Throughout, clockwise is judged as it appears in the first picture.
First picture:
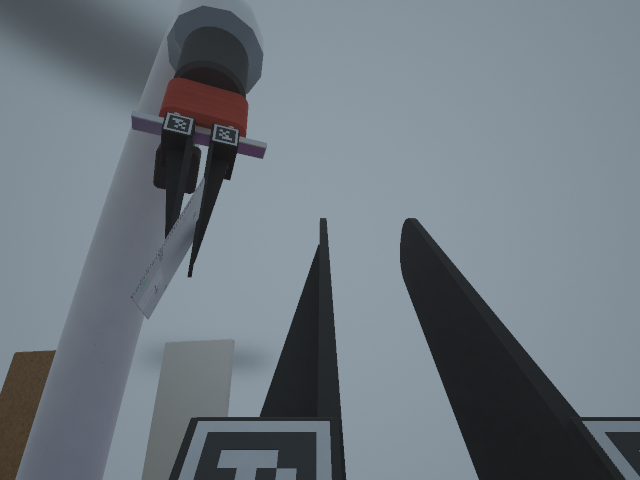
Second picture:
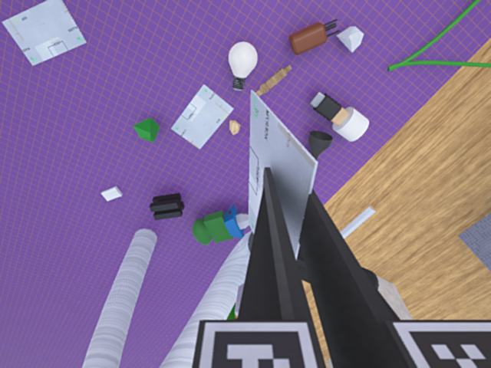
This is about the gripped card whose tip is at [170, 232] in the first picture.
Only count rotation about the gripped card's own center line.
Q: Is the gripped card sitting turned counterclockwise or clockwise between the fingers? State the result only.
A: clockwise
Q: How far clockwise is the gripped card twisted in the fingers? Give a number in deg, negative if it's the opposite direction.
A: 19
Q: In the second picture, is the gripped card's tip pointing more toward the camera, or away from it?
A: away
